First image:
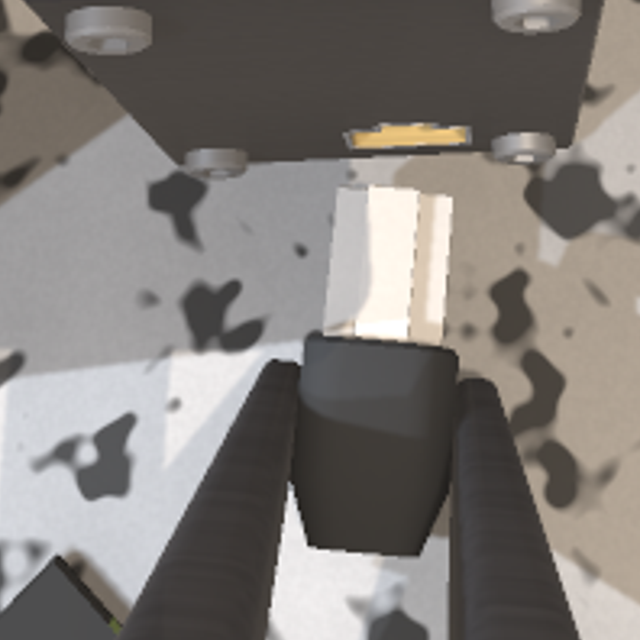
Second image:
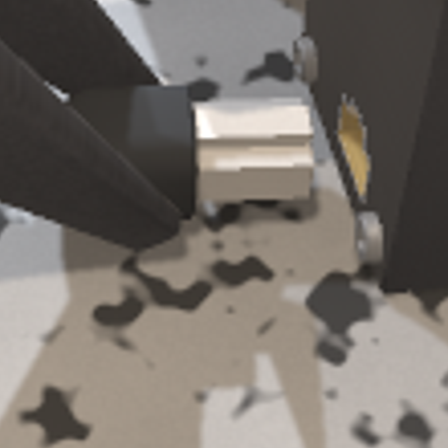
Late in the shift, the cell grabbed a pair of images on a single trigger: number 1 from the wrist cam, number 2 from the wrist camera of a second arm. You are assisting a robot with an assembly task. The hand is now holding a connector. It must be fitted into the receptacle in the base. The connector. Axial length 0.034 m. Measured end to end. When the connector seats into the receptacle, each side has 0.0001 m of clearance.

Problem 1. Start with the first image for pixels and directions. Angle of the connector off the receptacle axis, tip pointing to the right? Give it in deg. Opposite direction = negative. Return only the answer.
7
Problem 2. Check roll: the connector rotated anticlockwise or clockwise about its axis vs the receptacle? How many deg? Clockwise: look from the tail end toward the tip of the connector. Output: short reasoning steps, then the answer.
Across its tip, its midline runs from [340, 190] to [453, 200]
Matched to the receptacle, that would run from [340, 191] to [453, 200]
So it's rolled about 1° clockwise
=> 1° clockwise
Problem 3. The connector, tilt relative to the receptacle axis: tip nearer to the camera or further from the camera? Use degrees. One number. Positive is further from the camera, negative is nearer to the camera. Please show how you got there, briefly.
If it were straight, the connector would be seen about 79° from end-on
It's seen about 80° from end-on
Its tail end leans 80 - 79 = 1° further from the camera, so its tip points nearer to the camera
=> -1
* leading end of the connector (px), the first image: [396, 195]
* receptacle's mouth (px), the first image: [408, 137]
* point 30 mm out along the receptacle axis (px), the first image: [420, 442]
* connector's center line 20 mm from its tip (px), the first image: [378, 398]
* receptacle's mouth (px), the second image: [353, 148]
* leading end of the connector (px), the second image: [307, 147]
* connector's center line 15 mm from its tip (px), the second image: [192, 151]
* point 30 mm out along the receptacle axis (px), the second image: [126, 177]
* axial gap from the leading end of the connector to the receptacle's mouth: 5.9 mm
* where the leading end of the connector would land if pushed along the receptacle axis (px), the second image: [350, 141]
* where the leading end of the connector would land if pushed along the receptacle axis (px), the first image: [394, 138]
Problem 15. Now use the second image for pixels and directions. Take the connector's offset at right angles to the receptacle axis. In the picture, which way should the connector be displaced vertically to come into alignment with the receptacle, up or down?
Down
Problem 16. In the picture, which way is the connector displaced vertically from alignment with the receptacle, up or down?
Up
